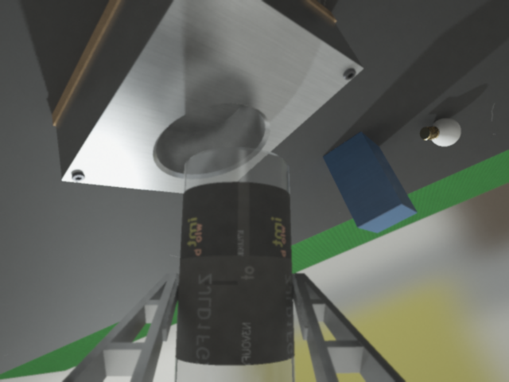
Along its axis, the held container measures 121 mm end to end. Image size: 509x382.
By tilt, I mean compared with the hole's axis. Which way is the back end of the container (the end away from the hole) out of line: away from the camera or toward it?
Away from the camera

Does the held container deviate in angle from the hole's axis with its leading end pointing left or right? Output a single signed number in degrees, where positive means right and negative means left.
19

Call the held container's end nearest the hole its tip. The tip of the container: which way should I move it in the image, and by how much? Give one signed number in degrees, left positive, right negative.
19°

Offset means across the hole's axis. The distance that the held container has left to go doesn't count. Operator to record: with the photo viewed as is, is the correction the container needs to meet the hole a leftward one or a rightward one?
Leftward

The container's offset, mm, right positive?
8.0 mm
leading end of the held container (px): (237, 165)
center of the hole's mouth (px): (213, 145)
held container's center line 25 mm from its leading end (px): (236, 214)
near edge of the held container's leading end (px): (228, 147)
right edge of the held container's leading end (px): (284, 164)
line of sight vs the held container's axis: 71 degrees
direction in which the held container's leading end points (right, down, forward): [0.00, -0.96, 0.26]
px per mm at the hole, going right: 1.9
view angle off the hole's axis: 56 degrees
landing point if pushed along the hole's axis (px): (228, 140)
